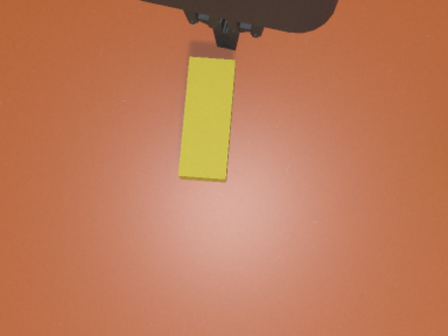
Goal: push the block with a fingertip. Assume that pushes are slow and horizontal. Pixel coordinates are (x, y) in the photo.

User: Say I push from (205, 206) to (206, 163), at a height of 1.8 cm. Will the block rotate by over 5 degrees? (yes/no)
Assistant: no
